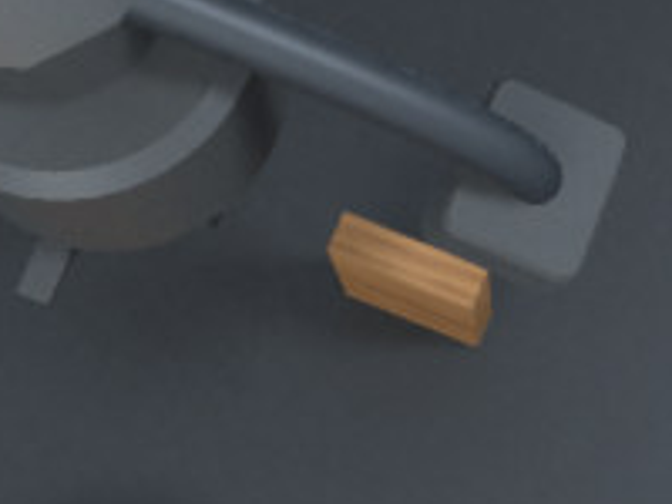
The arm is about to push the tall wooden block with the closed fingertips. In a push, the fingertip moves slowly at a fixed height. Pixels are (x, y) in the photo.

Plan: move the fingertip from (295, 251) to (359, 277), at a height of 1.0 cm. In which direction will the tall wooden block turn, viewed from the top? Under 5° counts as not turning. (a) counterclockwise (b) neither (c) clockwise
b
